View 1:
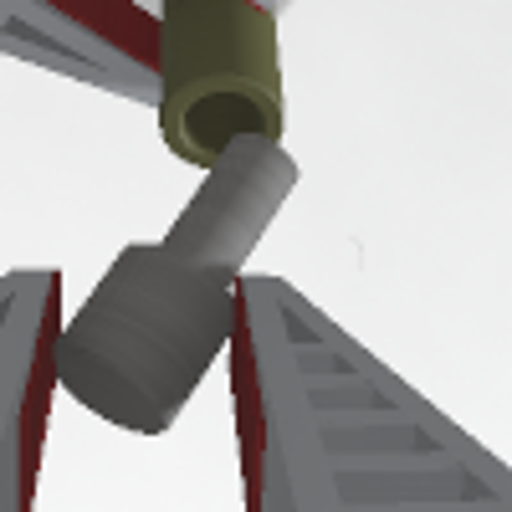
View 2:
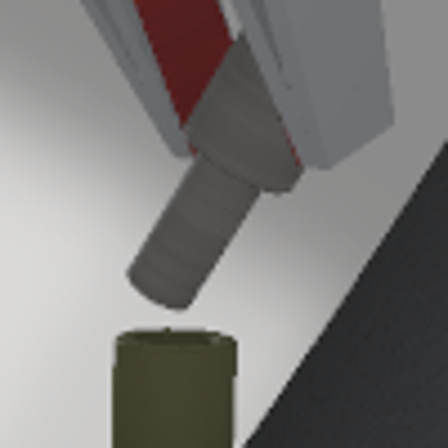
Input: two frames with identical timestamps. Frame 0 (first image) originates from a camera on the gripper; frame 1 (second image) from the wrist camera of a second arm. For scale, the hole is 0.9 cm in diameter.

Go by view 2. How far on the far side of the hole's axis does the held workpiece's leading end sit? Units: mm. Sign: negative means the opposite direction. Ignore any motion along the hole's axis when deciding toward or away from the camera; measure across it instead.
4
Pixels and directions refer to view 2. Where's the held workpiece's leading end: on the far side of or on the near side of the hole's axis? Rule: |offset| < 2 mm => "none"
Far side
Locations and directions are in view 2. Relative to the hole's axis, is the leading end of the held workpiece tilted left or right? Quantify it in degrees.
Left, 27.6°
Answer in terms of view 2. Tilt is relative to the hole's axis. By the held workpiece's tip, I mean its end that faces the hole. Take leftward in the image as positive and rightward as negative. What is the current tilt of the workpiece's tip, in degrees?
27.6°
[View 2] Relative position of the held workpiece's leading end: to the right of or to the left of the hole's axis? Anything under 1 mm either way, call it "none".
Left
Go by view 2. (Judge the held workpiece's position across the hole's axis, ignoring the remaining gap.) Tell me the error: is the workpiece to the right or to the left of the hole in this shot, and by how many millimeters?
To the left, 2 millimeters
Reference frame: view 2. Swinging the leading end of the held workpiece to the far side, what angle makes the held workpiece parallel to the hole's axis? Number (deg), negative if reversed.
-18.0
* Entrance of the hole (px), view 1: (222, 126)
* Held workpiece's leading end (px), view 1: (264, 160)
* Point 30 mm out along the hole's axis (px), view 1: (229, 319)
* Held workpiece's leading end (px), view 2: (158, 288)
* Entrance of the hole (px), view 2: (175, 338)
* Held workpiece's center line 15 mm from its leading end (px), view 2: (221, 186)
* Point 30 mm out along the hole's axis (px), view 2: (182, 79)
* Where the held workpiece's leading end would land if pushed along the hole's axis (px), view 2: (157, 331)
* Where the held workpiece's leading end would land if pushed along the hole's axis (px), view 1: (262, 130)
